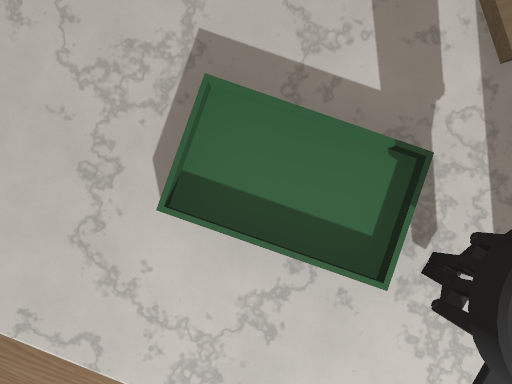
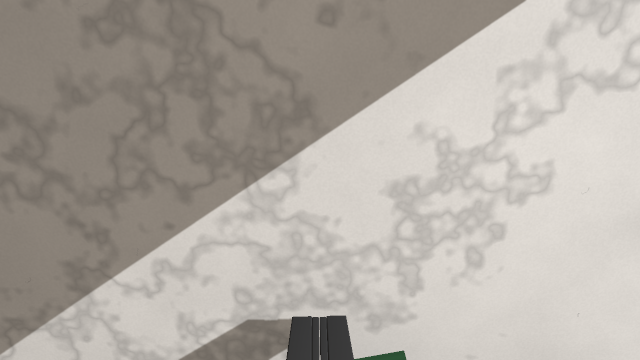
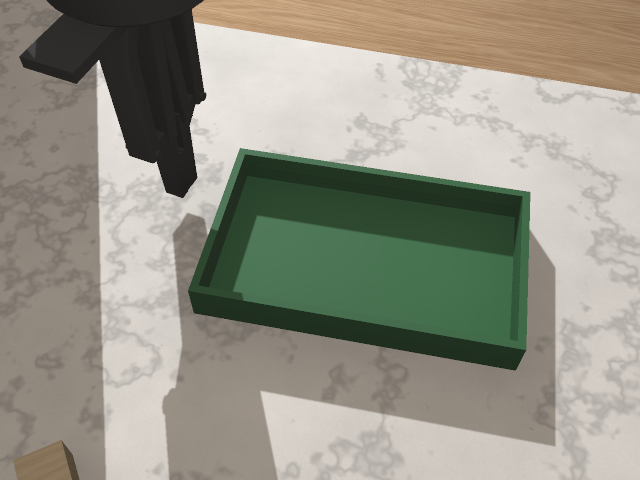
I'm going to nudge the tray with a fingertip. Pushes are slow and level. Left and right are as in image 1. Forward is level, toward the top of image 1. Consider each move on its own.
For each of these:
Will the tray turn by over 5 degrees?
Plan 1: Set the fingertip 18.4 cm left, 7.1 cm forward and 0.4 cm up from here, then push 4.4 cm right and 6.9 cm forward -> Yes
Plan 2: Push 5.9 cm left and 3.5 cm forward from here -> No
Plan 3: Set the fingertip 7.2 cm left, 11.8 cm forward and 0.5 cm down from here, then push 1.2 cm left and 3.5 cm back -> No
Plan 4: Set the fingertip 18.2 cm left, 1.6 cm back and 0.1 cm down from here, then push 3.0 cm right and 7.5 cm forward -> Yes
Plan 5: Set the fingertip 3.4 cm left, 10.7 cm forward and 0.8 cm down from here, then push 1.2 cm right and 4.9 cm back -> Yes
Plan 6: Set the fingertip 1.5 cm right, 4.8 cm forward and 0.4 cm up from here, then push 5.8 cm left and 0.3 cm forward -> No
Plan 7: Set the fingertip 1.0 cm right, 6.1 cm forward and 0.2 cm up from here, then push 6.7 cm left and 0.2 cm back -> No
